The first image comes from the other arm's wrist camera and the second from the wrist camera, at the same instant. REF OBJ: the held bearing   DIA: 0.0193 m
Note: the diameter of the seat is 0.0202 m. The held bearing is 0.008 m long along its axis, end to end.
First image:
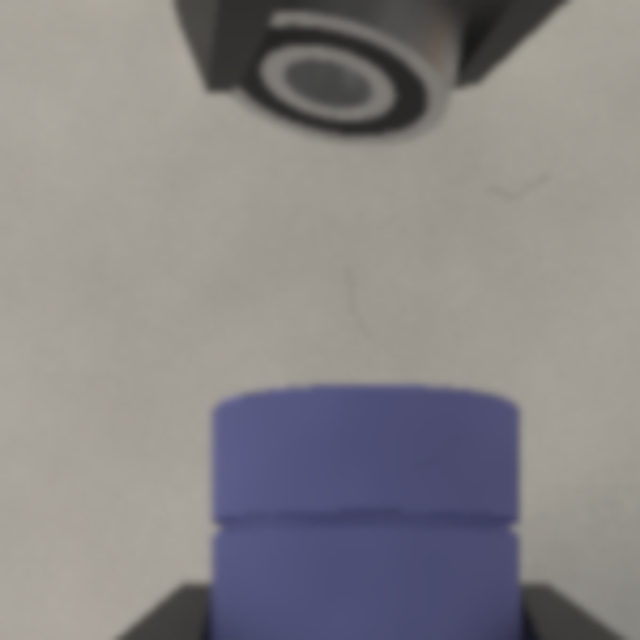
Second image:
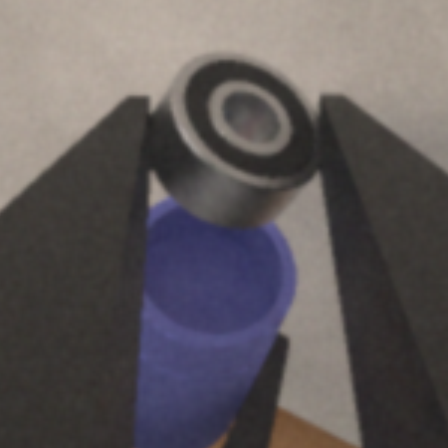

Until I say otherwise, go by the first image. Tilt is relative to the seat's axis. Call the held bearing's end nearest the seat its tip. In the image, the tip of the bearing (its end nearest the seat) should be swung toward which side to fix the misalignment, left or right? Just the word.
right
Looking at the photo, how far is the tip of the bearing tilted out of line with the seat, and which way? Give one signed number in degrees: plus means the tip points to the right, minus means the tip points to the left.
-12°
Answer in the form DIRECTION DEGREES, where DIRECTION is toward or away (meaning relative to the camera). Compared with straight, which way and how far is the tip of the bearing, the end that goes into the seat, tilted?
toward 9
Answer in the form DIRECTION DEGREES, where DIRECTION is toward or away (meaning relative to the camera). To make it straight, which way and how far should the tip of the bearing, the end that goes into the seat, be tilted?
away 9
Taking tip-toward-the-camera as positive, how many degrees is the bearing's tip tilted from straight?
9 degrees
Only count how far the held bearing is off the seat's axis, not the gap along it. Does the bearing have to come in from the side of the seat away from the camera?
No
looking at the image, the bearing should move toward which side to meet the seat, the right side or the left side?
the right side
